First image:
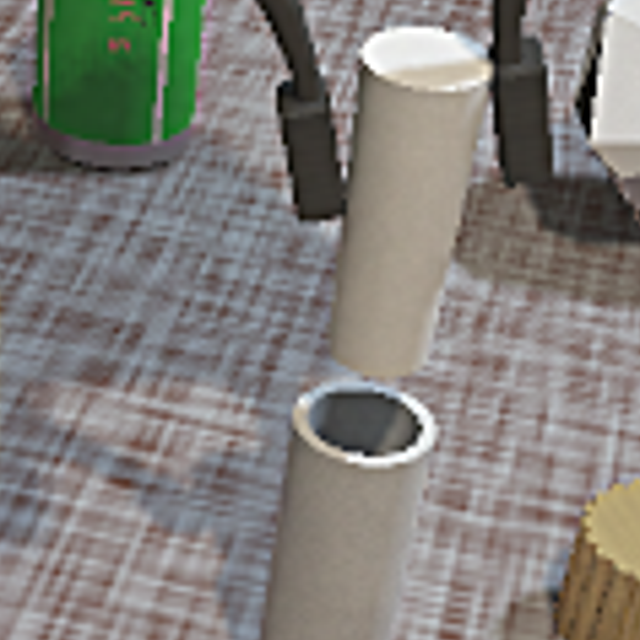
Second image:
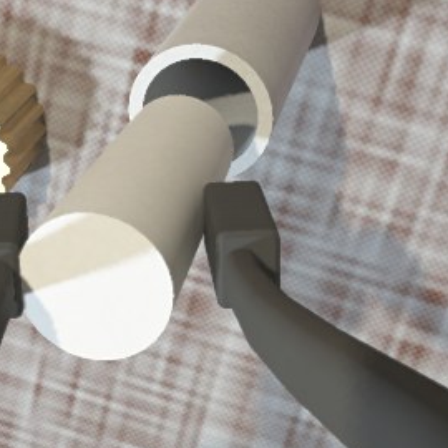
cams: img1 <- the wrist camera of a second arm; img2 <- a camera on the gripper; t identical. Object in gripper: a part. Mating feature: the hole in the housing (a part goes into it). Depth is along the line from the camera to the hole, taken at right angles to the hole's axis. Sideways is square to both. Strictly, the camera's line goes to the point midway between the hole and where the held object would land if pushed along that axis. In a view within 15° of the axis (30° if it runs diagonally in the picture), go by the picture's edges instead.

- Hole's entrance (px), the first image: (364, 422)
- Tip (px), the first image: (378, 347)
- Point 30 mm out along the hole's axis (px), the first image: (403, 210)
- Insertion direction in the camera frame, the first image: [-0.08, 0.73, 0.68]
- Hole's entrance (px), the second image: (199, 114)
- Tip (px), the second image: (180, 146)
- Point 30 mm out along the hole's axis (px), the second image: (140, 213)
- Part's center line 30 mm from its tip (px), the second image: (116, 250)
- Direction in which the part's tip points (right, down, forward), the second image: [0.27, -0.35, 0.90]
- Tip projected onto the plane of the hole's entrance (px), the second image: (199, 114)
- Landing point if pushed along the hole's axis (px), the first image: (364, 422)
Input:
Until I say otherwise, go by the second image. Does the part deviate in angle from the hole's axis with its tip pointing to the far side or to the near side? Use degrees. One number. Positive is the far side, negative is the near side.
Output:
+2.2
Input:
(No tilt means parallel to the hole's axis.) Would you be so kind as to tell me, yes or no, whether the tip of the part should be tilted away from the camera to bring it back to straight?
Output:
No
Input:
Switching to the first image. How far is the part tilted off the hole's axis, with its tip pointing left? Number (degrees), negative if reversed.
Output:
-0.6
